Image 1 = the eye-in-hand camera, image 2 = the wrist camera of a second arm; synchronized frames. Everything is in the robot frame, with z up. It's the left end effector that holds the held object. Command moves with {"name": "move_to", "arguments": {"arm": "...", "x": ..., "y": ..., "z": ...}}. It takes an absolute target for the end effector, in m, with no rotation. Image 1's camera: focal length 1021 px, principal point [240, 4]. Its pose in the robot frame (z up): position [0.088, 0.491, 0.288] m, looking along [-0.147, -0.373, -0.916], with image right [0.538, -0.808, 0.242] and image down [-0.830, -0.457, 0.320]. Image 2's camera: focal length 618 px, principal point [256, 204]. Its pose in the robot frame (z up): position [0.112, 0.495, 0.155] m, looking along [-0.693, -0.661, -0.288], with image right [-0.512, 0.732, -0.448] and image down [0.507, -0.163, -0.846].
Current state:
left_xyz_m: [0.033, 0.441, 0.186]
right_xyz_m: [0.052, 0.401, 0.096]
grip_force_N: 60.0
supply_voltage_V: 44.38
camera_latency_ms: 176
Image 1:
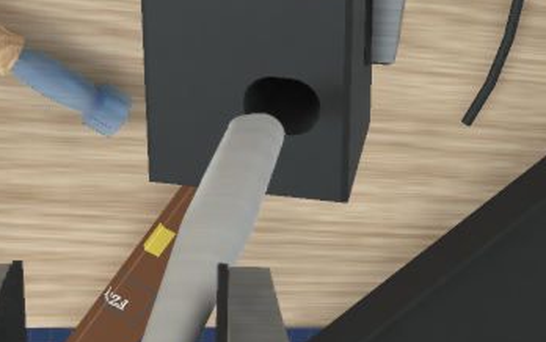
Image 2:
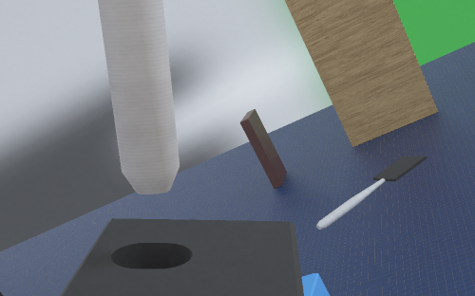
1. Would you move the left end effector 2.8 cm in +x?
{"name": "move_to", "arguments": {"arm": "left", "x": 0.061, "y": 0.441, "z": 0.186}}

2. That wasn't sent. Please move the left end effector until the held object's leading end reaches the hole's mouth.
{"name": "move_to", "arguments": {"arm": "left", "x": 0.035, "y": 0.434, "z": 0.175}}
